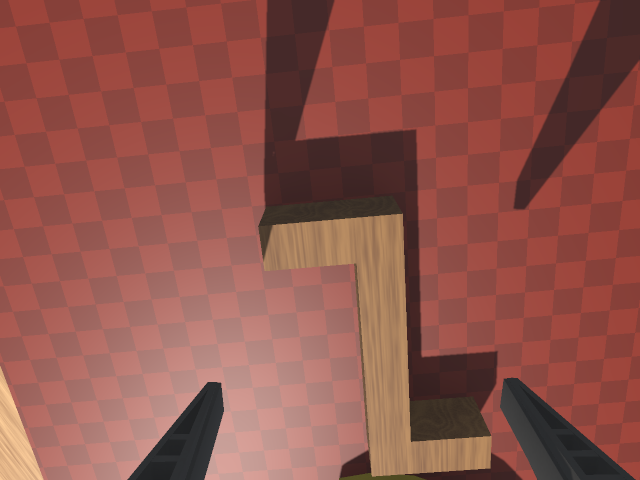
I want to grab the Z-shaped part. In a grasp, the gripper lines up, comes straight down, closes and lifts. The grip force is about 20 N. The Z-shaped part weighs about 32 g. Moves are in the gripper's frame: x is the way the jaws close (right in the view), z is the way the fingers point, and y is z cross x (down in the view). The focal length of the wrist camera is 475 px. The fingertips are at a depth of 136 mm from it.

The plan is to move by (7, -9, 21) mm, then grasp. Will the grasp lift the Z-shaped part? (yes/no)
no
